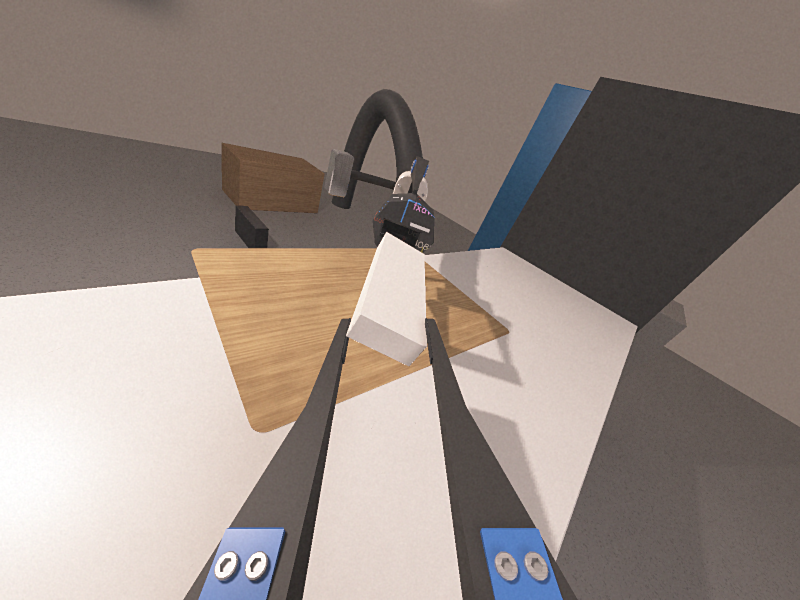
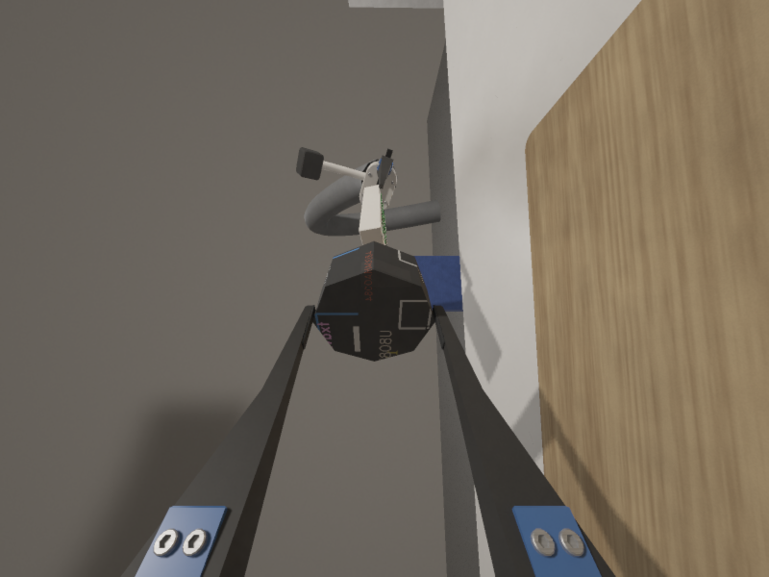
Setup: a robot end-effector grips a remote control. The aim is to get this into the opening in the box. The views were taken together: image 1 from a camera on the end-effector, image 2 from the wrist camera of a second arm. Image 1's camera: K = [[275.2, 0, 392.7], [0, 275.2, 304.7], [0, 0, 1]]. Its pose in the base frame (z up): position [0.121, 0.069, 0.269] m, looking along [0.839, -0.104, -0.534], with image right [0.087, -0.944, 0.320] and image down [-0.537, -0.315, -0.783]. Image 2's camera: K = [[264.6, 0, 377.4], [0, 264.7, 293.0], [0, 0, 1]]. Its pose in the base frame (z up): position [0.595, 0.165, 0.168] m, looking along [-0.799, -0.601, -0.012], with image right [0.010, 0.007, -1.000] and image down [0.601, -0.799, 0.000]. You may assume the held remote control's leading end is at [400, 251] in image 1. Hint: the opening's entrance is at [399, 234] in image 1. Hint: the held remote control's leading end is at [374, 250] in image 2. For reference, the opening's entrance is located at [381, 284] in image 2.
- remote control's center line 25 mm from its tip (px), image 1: [399, 261]
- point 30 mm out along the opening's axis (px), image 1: [397, 244]
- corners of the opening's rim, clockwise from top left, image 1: [384, 219], [420, 233], [413, 249], [379, 236]
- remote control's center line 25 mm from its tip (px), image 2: [374, 238]
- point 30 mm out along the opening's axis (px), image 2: [381, 263]
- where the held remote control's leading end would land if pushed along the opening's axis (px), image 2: [373, 289]
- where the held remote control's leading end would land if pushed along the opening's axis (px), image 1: [404, 231]
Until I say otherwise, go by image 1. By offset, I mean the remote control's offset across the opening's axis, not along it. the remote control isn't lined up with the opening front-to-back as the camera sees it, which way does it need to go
back, away from the camera
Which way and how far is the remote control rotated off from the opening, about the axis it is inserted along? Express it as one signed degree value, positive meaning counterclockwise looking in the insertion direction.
-11°
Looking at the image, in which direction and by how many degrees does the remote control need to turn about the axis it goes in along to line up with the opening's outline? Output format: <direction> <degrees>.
counterclockwise 11
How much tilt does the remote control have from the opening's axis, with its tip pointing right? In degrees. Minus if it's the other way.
0
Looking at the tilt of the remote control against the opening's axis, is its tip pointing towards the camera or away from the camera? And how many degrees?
0°
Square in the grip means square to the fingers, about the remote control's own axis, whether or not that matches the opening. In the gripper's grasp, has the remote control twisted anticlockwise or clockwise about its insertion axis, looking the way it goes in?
Clockwise
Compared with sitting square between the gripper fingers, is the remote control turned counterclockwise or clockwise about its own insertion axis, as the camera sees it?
Clockwise
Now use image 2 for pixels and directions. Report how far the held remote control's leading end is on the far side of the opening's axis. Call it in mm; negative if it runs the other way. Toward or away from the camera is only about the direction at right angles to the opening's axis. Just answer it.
3.8
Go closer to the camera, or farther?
Closer.
